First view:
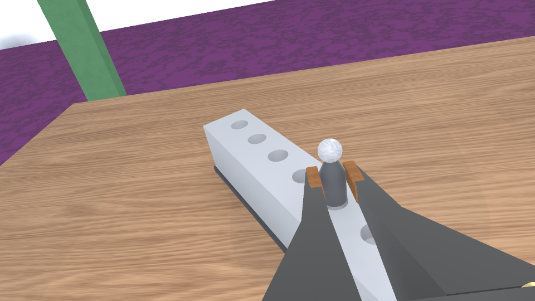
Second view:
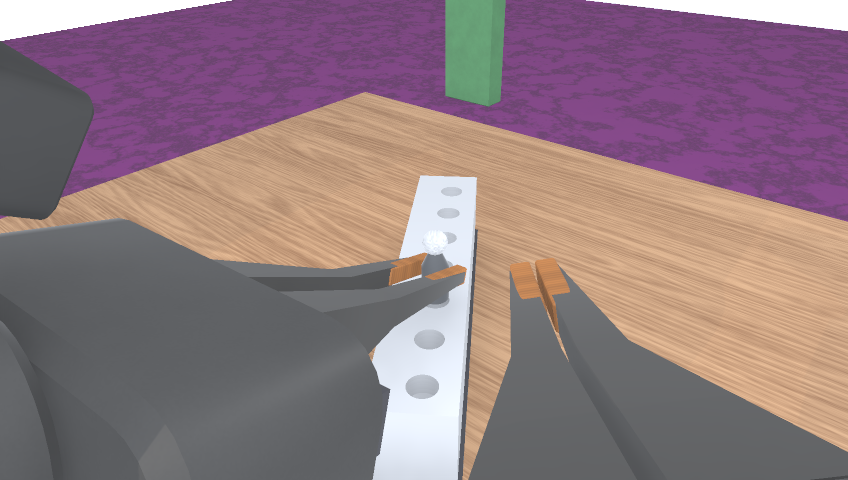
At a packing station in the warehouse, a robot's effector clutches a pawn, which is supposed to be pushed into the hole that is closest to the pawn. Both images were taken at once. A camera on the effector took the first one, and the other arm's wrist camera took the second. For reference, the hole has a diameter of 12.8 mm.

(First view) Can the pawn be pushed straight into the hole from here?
Yes. It's lined up and straight, so push it straight in.
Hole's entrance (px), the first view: (335, 201)
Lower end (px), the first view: (334, 198)
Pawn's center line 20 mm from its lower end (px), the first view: (331, 166)
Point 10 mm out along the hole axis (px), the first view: (333, 185)
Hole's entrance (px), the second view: (435, 299)
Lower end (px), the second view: (435, 297)
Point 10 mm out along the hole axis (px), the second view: (435, 281)
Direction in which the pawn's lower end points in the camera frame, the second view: [0.01, 0.86, 0.52]
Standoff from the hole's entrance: 2 mm
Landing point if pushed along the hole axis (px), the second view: (435, 299)
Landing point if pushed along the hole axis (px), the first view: (335, 201)
